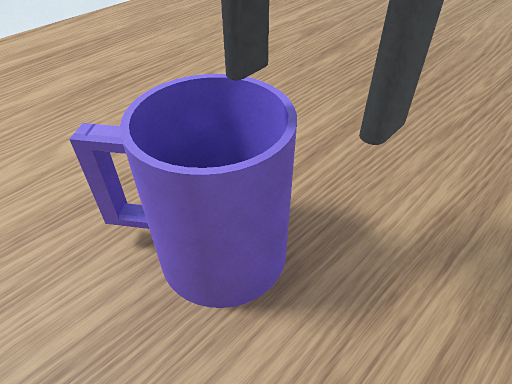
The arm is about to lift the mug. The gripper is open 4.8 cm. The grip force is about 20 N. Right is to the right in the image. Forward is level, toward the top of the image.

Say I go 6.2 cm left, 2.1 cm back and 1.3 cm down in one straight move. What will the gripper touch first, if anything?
Nothing
